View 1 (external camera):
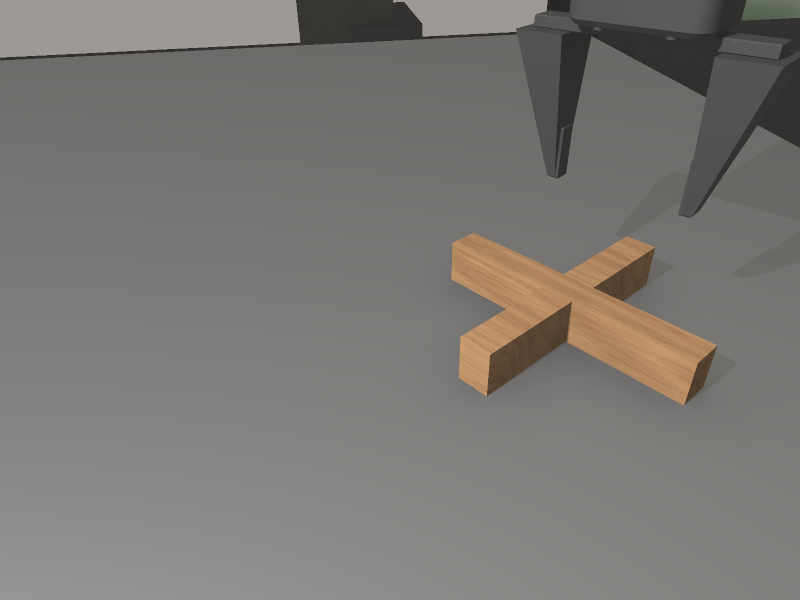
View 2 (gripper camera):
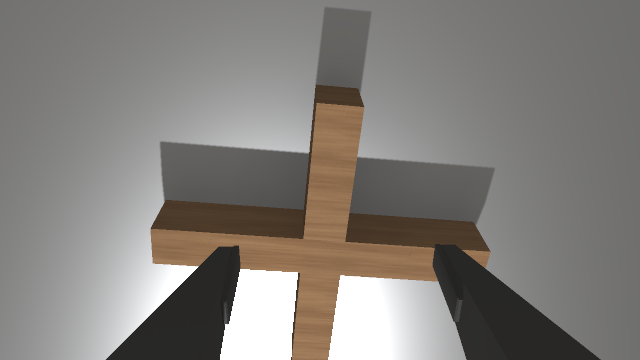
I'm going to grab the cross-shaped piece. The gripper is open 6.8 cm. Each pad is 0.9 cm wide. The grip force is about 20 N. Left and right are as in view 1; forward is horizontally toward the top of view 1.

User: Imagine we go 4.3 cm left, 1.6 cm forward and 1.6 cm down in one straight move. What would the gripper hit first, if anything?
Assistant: Nothing
